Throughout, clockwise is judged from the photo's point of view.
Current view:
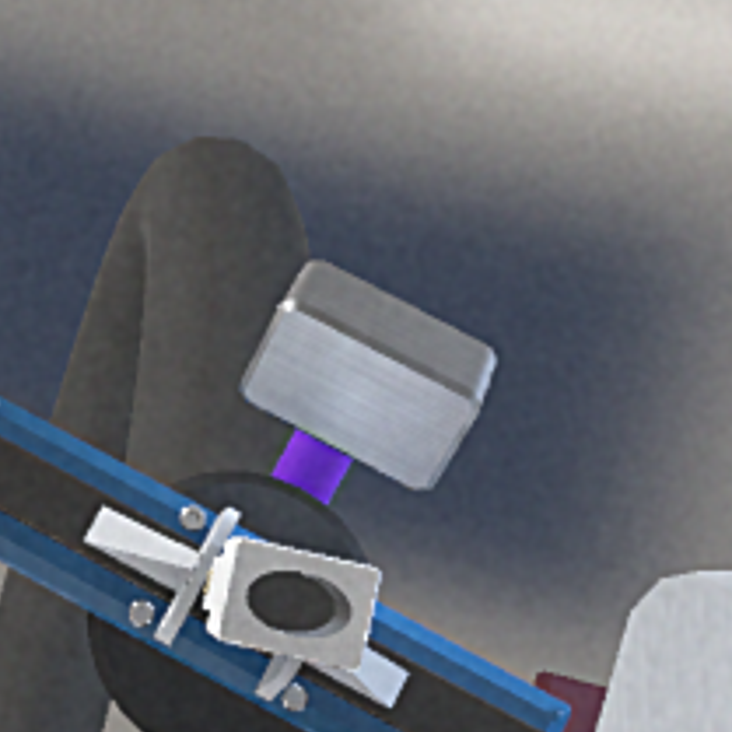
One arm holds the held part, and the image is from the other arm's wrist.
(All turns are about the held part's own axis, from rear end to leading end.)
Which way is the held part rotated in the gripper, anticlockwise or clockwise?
anticlockwise
